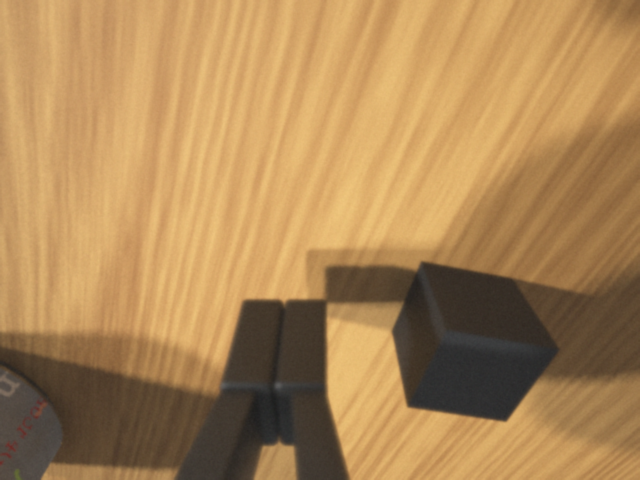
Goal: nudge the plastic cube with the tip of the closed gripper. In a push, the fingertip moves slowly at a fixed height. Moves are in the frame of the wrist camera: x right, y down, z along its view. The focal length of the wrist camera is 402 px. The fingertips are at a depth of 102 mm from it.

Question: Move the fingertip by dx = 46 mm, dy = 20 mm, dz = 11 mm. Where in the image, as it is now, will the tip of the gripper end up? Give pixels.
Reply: (453, 388)

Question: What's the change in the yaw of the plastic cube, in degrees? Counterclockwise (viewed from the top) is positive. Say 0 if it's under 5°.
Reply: 27

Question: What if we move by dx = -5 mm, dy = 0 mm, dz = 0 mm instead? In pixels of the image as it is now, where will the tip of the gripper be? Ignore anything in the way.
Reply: (265, 328)

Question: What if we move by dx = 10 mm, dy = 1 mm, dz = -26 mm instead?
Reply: (327, 360)

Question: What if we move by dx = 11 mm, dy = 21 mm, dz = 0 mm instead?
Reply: (331, 409)

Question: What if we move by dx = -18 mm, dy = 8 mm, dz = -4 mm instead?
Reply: (209, 365)

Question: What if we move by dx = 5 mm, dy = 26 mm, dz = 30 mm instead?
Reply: (310, 387)
